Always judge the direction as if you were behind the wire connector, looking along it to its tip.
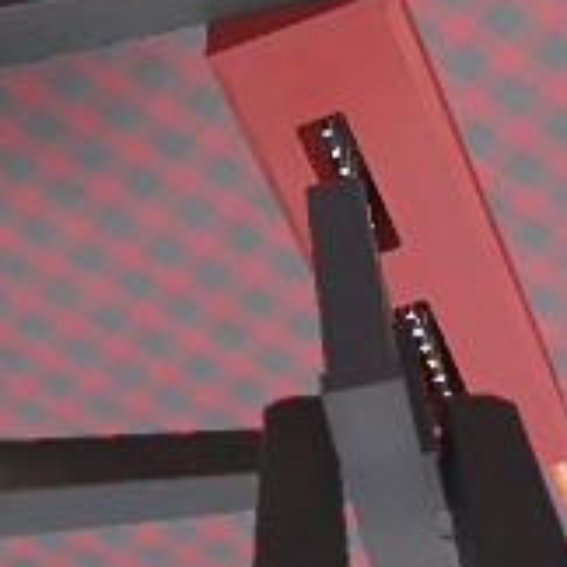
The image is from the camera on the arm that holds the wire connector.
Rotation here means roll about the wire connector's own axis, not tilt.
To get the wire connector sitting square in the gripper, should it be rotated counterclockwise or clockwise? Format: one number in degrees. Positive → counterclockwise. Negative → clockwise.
-13
